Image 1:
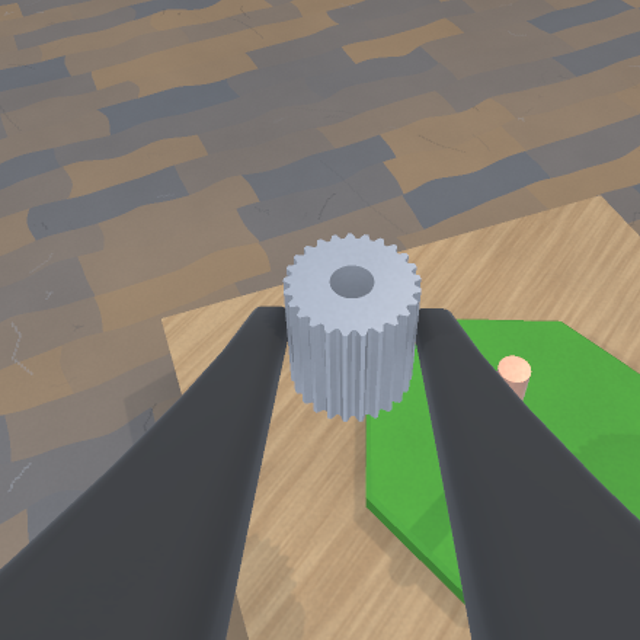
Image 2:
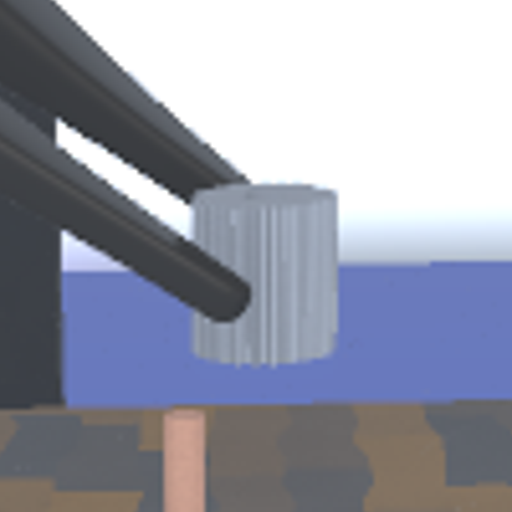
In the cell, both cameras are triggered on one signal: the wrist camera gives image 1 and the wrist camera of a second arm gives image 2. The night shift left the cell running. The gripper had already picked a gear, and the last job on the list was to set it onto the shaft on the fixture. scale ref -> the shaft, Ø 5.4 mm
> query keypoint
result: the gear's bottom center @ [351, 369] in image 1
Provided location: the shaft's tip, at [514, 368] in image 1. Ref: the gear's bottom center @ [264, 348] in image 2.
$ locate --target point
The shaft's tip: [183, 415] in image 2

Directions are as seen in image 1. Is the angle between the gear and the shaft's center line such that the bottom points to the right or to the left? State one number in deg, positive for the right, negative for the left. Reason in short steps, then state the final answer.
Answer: Bottom at [351, 369]
20 mm back along its center line: [351, 288]
If it were straight, that would be at [351, 288]
The difference has a component of 0.0 px to the right
At about 6.83 px/mm, that's 0.0 / 6.83 = 0.0 mm
Its top leans asin(0.0 / 20) = 0° that way
Answer: 0

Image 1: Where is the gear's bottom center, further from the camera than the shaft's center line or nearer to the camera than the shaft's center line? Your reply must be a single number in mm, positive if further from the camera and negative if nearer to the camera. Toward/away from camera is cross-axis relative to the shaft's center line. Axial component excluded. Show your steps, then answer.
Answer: Image 1: bottom at [351, 369], shaft at [514, 368]
Image 2: bottom at [264, 348], shaft at [183, 415]
Let g be the gap along the axis, d the offset away from image 1's camera, and s the offset to the right in image 1
s ≈ -26.5 mm
In image 1 it looks -7.6 mm out along the axis: 0.61 g + 0.78 d + 0.13 s = -7.6
In image 2 it looks 9.0 mm out along the axis: 0.96 g - 0.17 d - 0.2 s = 9.0
Solving: g = 2.6 mm, d = -7.3 mm
Answer: -7.3
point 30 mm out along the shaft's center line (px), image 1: [549, 241]
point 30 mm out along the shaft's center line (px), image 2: [181, 186]
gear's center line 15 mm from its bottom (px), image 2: [264, 241]
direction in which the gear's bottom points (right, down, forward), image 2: [0.06, 0.93, 0.37]
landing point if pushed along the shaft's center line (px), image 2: [264, 365]
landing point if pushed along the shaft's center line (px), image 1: [351, 378]
